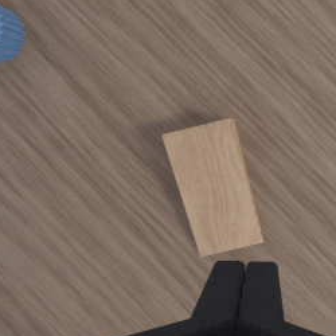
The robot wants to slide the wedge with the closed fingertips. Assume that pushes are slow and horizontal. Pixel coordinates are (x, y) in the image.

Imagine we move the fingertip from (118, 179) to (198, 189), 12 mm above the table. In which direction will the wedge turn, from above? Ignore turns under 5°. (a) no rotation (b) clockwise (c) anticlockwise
c

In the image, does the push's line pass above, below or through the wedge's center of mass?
Below it

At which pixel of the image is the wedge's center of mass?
(211, 173)
